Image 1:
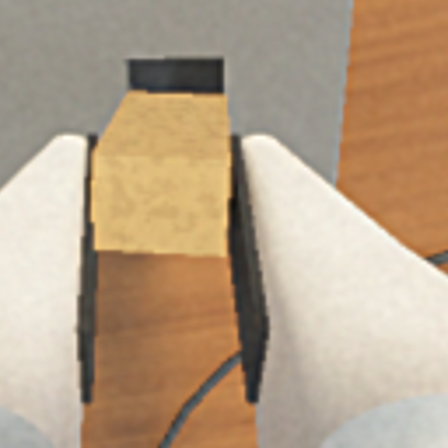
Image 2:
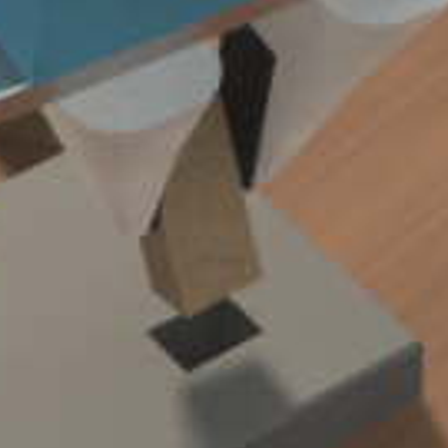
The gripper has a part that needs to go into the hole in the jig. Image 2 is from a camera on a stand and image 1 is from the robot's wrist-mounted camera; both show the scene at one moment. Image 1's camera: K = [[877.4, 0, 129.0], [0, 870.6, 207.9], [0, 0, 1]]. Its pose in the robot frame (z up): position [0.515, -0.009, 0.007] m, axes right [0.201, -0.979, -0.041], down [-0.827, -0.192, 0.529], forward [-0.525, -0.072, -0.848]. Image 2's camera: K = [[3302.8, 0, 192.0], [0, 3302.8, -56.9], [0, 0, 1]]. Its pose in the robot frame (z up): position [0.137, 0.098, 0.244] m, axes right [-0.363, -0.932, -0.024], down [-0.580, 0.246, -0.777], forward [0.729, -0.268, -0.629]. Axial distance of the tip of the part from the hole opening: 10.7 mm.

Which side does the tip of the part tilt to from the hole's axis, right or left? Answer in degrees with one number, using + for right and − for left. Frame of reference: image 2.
10

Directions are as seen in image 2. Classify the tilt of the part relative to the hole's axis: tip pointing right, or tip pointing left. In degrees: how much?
10° right

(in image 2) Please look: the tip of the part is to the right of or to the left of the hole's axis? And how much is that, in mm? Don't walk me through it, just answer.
1 mm right

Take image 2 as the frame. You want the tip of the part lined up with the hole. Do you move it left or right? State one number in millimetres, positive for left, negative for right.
1

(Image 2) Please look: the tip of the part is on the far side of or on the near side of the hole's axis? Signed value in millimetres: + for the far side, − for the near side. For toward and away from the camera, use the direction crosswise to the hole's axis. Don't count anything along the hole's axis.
-1

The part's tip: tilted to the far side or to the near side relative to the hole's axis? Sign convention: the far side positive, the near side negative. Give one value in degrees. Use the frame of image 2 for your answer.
-10

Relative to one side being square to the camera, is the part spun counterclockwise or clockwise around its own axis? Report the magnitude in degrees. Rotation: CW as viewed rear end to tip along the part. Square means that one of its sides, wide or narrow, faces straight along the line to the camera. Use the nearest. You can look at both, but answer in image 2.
24° counterclockwise

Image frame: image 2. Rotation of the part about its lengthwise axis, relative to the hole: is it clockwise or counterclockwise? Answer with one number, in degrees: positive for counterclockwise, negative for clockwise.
-3

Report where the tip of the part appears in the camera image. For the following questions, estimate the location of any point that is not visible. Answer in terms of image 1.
x=175, y=129

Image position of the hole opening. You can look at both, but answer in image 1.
x=174, y=91

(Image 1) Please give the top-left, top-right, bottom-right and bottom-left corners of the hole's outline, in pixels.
x=124, y=59, x=223, y=56, x=222, y=123, x=128, y=125

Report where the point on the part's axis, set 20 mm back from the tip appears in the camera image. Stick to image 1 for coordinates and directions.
x=167, y=166

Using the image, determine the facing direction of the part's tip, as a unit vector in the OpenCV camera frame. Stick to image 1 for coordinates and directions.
[0.10, -0.30, 0.95]

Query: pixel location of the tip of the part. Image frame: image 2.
x=207, y=284

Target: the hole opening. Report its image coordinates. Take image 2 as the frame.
x=205, y=331

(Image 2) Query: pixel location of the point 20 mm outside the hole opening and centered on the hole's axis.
x=202, y=235

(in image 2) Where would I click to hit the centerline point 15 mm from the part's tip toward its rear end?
x=186, y=200

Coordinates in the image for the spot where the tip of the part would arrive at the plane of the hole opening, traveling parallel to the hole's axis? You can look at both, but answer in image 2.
x=209, y=335

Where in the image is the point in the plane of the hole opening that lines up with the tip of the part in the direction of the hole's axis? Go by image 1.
x=175, y=97
